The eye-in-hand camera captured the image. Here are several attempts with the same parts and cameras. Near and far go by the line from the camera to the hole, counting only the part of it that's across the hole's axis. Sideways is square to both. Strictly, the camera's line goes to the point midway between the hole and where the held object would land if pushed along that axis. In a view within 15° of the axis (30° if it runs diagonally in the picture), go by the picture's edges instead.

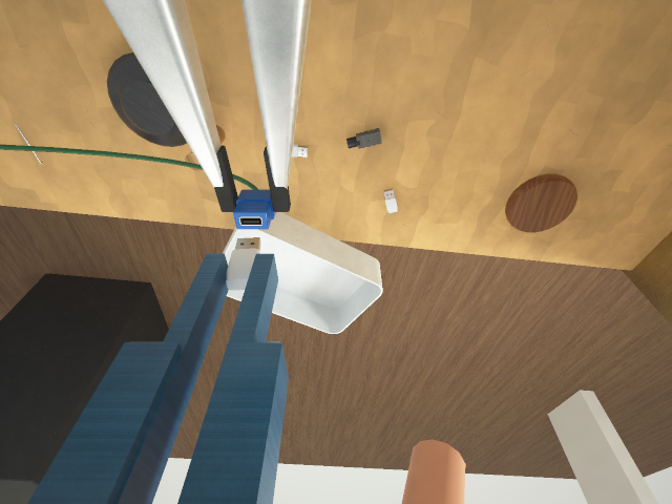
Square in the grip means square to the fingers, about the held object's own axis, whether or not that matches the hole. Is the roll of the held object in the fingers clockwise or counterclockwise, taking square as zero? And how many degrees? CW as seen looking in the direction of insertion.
0 degrees
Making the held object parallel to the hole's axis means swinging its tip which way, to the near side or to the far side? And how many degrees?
3 degrees to the near side
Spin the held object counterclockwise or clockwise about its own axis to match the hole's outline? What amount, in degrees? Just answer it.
0 degrees
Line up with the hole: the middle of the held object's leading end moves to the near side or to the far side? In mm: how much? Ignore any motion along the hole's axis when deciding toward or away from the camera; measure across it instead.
5 mm to the far side
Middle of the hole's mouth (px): (251, 221)
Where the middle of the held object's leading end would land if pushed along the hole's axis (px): (258, 217)
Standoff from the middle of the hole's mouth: 24 mm

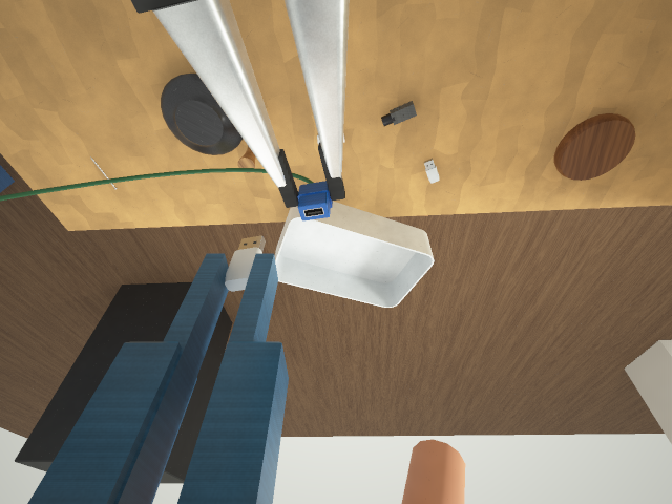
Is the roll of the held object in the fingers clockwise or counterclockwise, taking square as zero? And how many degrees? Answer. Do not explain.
11 degrees counterclockwise
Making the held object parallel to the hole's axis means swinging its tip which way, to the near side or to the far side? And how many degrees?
3 degrees to the near side
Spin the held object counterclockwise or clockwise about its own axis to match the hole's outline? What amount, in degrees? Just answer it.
1 degree clockwise
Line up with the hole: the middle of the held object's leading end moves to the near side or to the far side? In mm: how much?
7 mm to the far side
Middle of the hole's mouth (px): (313, 212)
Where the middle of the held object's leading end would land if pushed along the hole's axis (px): (268, 193)
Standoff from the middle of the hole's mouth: 47 mm

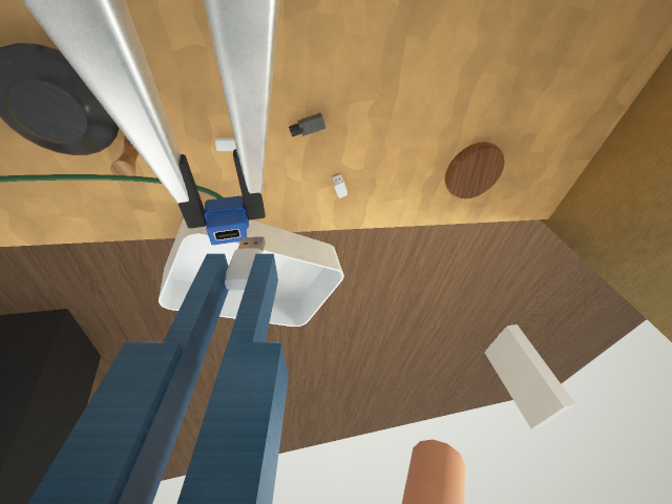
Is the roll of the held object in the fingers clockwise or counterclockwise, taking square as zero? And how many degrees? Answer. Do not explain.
2 degrees counterclockwise
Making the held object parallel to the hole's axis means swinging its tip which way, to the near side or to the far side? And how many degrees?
1 degree to the near side
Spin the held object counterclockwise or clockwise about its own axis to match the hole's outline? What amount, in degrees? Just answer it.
2 degrees clockwise
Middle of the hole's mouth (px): (227, 234)
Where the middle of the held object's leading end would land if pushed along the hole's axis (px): (252, 231)
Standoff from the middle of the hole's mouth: 8 mm

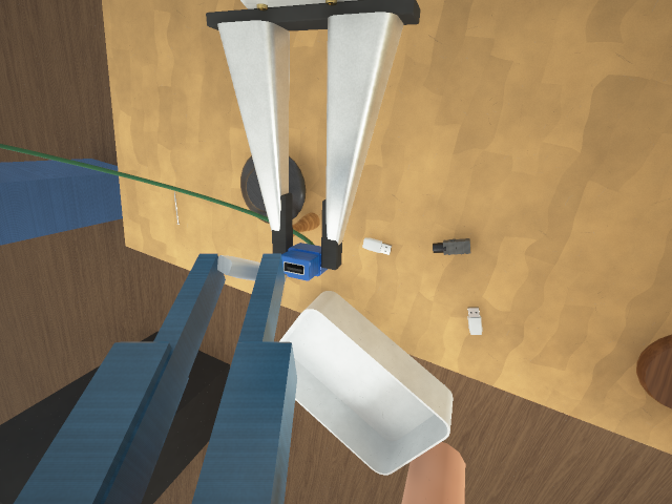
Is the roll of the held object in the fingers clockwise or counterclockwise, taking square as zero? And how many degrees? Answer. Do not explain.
24 degrees clockwise
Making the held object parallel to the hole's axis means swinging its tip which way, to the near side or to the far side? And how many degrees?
3 degrees to the far side
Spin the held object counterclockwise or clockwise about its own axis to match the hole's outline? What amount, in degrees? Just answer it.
5 degrees counterclockwise
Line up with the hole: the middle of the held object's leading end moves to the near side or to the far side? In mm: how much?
1 mm to the near side
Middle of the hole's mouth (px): (293, 268)
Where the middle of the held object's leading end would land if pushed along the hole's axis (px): (291, 268)
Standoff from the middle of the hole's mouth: 13 mm

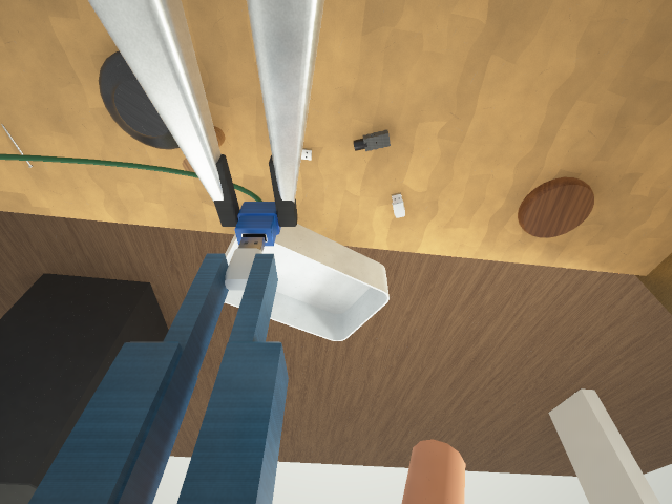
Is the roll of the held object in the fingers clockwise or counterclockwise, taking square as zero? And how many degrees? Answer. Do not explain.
0 degrees
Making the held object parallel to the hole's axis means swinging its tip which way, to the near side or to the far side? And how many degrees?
0 degrees
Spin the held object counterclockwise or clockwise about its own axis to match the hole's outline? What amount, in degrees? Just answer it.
0 degrees
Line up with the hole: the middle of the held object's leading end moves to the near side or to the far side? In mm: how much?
0 mm
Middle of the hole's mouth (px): (254, 238)
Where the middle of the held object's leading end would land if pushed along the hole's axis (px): (254, 238)
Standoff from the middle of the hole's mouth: 2 mm

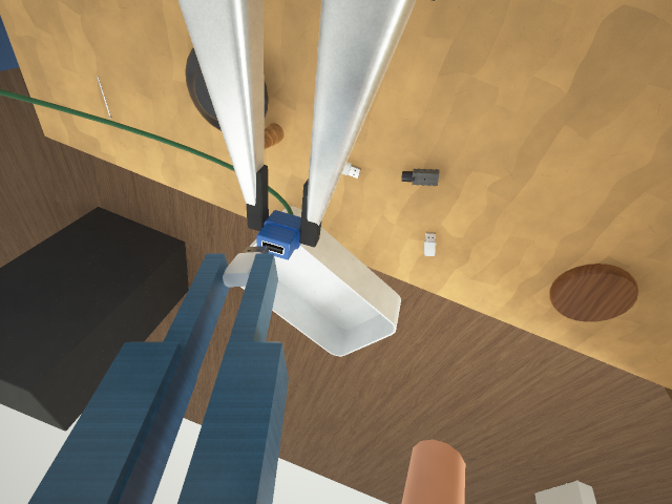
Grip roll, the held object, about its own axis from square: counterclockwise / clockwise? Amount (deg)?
5 degrees counterclockwise
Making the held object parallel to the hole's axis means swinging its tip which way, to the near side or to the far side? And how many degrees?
17 degrees to the near side
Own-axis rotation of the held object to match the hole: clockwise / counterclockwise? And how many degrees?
17 degrees clockwise
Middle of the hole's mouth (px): (272, 247)
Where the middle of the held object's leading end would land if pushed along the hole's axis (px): (263, 242)
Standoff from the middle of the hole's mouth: 7 mm

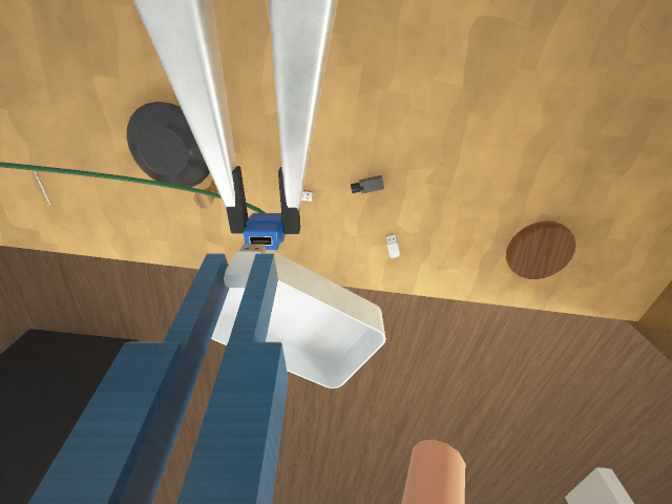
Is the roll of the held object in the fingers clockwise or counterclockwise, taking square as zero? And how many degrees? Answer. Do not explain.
0 degrees
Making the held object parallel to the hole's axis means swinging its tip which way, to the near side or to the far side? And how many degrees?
0 degrees
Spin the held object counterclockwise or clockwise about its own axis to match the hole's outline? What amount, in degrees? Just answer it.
1 degree clockwise
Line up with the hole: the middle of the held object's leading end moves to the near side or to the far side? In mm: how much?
3 mm to the far side
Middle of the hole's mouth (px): (260, 240)
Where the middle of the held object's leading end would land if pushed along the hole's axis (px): (260, 235)
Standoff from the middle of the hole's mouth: 16 mm

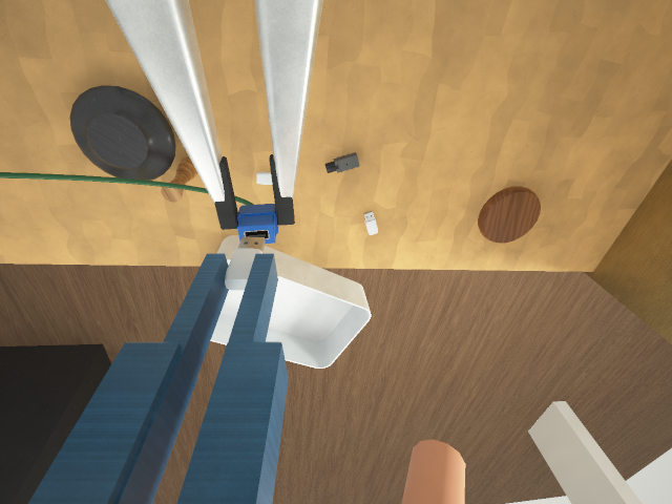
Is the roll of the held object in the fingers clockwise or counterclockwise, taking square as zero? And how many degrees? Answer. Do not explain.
1 degree clockwise
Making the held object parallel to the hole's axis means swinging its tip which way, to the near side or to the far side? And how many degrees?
9 degrees to the far side
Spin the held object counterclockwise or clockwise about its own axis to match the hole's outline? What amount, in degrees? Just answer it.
1 degree counterclockwise
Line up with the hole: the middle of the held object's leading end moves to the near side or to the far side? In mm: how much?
1 mm to the far side
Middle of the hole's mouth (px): (256, 235)
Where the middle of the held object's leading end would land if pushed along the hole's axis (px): (254, 233)
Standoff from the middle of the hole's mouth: 8 mm
